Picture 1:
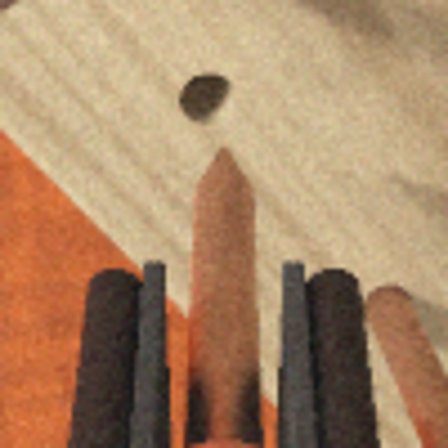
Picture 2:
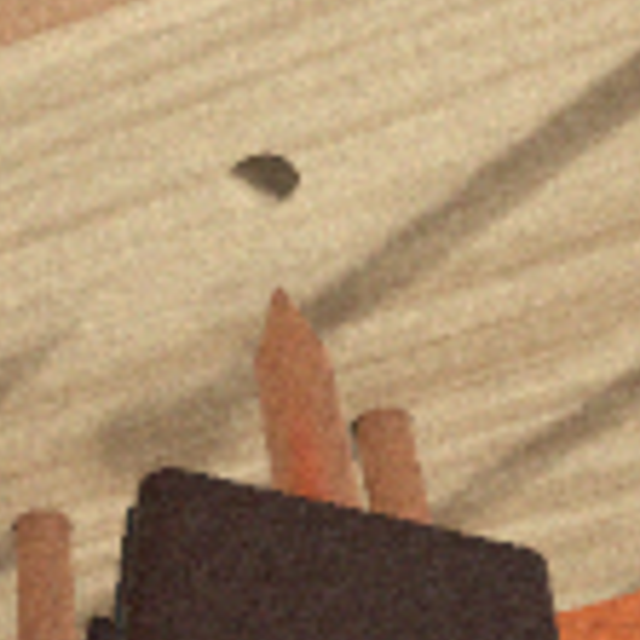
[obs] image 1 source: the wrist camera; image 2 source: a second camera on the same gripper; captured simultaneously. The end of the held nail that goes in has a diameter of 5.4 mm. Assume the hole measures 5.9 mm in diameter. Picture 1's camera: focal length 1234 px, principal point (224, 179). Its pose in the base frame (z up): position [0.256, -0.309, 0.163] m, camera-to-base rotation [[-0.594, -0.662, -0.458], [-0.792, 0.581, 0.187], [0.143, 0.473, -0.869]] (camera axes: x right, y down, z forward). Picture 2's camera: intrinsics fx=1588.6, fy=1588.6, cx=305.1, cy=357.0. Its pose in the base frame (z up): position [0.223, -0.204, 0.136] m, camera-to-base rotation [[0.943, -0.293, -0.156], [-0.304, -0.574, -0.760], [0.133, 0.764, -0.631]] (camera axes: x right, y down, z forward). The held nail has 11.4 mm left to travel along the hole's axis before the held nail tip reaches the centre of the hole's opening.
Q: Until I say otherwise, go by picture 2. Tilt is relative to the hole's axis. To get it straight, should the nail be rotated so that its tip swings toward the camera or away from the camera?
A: Toward the camera

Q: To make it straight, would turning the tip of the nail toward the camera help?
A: Yes

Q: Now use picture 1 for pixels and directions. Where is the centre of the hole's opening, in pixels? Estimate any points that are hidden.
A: (207, 99)

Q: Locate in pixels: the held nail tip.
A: (223, 150)

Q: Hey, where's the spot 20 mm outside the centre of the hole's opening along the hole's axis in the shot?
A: (237, 192)

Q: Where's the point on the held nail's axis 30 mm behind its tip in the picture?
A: (223, 352)

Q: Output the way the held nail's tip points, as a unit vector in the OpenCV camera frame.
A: [0.00, -0.52, 0.85]

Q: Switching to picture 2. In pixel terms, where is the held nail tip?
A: (278, 290)

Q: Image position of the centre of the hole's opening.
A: (261, 181)

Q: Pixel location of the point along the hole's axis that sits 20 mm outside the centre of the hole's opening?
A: (295, 381)

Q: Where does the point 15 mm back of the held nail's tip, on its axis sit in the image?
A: (305, 433)

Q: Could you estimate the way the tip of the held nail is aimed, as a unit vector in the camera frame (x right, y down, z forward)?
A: [-0.13, -0.66, 0.74]

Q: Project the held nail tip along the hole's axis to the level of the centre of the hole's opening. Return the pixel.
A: (260, 181)

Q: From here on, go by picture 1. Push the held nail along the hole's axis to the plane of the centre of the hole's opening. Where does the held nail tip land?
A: (208, 99)
